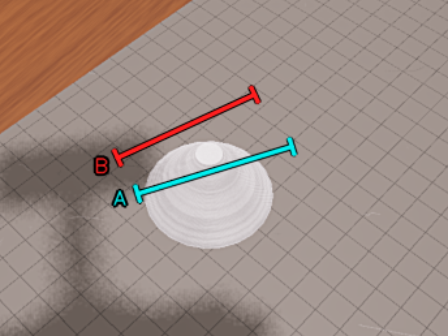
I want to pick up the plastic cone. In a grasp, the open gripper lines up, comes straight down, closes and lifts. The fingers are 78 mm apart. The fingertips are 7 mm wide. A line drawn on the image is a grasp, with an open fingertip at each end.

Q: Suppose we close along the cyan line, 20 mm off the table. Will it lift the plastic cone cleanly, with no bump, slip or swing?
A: No.
